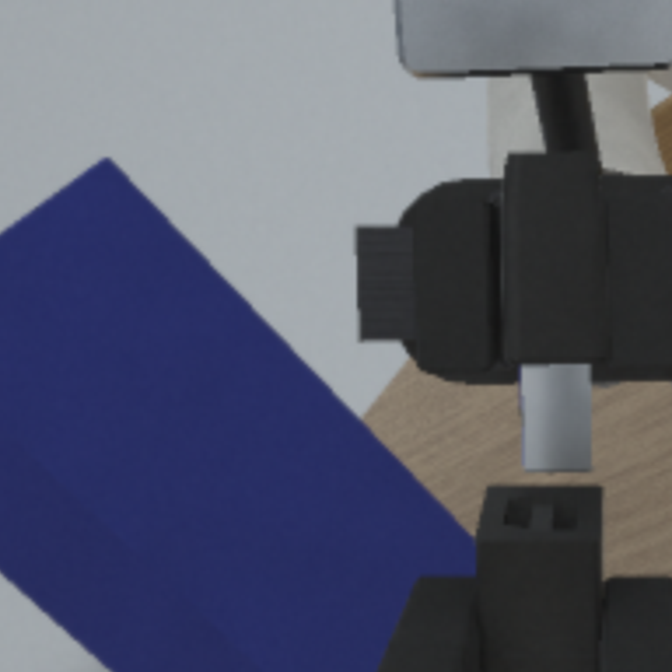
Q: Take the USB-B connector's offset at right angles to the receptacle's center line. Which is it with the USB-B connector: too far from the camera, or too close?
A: Too far from the camera, 6.5 mm.
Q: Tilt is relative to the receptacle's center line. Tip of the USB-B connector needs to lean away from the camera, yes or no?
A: Yes
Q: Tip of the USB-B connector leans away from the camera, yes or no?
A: No
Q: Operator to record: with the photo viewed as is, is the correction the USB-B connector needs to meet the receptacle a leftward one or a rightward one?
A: Leftward
